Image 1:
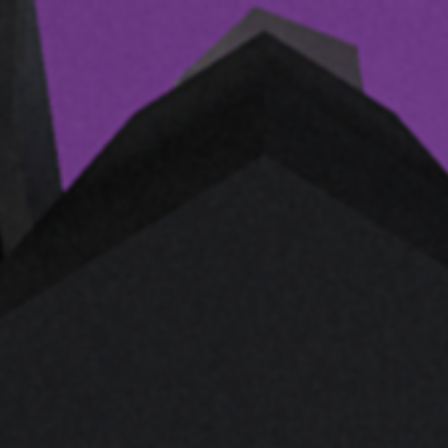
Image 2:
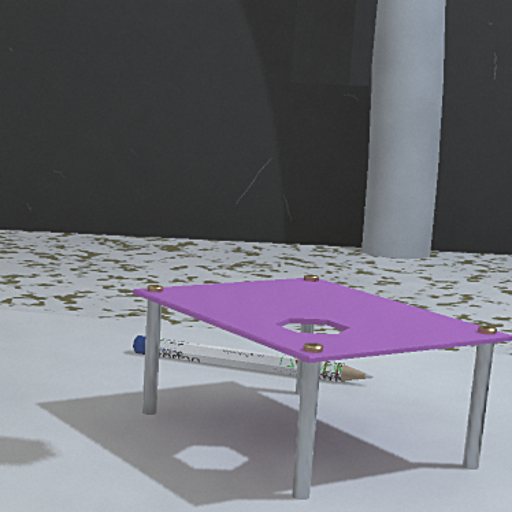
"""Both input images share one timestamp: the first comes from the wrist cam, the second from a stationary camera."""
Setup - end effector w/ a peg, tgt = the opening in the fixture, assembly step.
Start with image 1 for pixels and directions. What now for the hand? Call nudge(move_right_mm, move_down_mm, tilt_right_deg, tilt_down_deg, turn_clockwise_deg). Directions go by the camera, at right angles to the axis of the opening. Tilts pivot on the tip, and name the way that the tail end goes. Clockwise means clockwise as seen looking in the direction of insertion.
nudge(1.1, -0.4, 0, 0, -10)
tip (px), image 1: (264, 191)
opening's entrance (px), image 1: (274, 121)
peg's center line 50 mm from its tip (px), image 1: (264, 284)
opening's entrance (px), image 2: (312, 325)
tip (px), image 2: (330, 83)
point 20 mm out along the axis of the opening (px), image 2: (318, 260)
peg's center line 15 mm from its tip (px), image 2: (334, 29)
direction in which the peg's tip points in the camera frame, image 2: [-0.04, 0.97, 0.26]
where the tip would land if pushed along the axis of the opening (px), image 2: (310, 326)
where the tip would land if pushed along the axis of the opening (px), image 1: (264, 125)
